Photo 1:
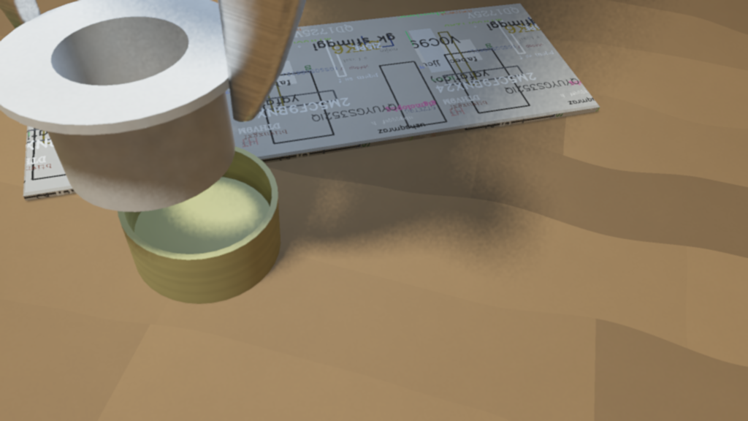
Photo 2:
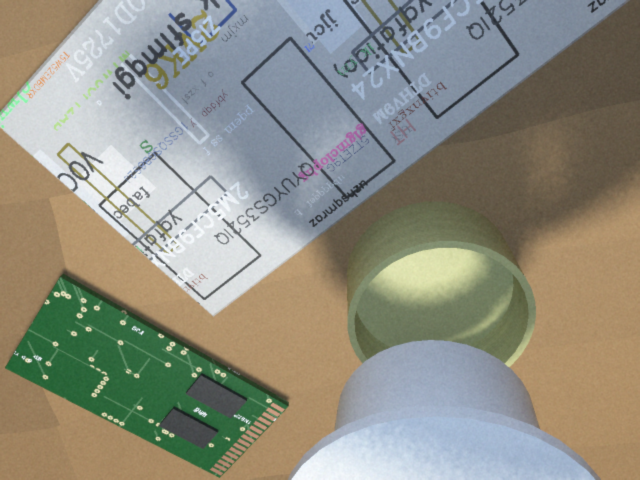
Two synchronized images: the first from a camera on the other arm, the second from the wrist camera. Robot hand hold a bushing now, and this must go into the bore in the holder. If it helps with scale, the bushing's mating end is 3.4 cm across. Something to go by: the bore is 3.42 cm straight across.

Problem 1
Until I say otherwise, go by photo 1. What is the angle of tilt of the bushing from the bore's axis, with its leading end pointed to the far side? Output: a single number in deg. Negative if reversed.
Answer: -6

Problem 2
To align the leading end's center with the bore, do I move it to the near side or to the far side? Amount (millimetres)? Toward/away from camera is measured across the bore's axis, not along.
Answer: 3.0 mm to the far side

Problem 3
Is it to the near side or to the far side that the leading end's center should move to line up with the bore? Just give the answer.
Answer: far side

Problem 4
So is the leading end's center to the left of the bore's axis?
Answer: yes

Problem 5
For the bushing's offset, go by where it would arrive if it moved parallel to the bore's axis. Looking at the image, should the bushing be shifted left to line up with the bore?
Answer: No

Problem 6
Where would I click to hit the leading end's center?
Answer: (153, 154)

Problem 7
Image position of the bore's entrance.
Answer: (199, 196)

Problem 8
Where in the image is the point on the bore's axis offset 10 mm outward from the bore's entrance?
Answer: (193, 166)

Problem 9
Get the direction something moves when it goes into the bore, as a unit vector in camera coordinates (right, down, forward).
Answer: [-0.07, 0.65, 0.76]

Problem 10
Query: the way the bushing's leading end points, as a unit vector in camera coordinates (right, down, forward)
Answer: [-0.01, 0.71, 0.70]

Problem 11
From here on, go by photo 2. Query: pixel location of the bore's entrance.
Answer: (440, 323)

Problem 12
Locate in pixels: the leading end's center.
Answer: (433, 421)

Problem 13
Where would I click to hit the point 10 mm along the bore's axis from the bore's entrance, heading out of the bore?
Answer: (448, 355)

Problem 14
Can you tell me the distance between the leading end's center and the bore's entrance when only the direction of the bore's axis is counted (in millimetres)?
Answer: 18.8

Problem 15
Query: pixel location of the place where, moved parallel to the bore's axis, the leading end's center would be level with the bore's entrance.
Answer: (420, 353)

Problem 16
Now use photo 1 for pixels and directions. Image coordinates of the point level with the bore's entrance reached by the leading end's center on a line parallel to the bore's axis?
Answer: (168, 212)

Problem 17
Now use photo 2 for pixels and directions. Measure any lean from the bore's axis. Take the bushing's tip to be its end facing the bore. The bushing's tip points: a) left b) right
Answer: b

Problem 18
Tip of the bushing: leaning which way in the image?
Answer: Right

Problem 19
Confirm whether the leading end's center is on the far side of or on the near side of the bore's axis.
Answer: far side
